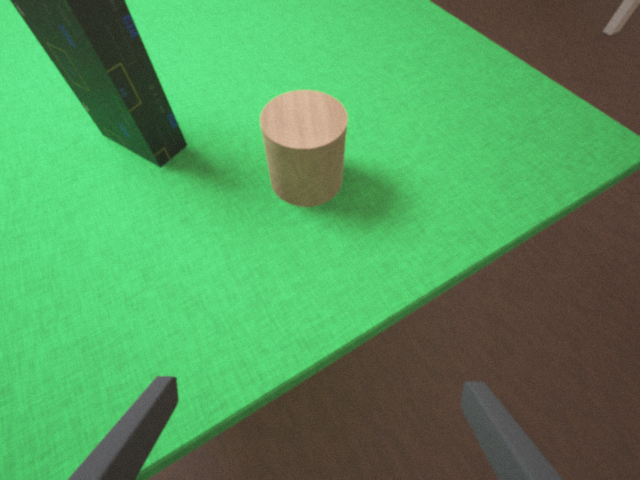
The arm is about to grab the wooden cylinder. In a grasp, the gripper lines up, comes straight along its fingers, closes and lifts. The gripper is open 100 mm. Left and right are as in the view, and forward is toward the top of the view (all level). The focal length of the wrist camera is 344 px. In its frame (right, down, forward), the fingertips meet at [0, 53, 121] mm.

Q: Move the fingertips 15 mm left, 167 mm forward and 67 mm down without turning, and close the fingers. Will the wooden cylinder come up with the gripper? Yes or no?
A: No

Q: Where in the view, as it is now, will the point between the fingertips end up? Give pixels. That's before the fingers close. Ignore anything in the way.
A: [299, 169]

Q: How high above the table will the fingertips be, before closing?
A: 52 mm

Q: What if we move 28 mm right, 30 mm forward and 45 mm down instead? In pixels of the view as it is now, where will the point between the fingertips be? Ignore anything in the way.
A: [374, 339]

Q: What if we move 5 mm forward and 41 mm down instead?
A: [319, 391]

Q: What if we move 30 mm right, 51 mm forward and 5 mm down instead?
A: [387, 267]

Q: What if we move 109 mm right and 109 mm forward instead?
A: [530, 162]
